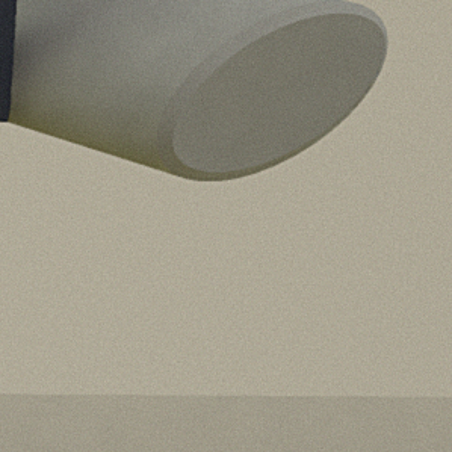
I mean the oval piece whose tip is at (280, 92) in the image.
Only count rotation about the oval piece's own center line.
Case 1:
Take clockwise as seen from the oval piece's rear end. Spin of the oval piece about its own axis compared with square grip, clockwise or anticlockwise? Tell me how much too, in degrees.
Clockwise, 30 deg
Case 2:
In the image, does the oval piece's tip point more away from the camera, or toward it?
Toward
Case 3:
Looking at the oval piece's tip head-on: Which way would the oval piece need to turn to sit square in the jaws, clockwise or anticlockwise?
Clockwise
